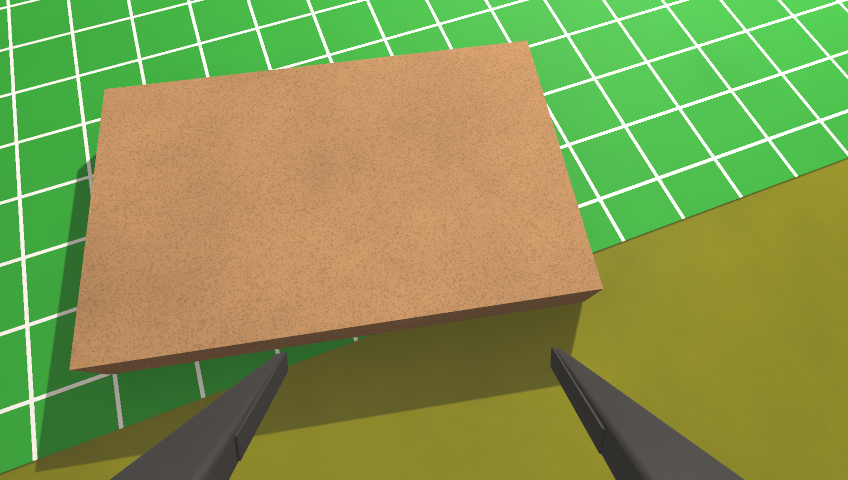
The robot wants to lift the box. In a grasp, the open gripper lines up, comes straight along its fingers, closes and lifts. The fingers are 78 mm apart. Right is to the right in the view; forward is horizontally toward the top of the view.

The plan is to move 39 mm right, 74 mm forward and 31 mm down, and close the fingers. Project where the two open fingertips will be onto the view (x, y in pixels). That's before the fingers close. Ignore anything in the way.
(420, 187) and (605, 185)

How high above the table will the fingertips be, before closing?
28 mm

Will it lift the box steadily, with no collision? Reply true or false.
false
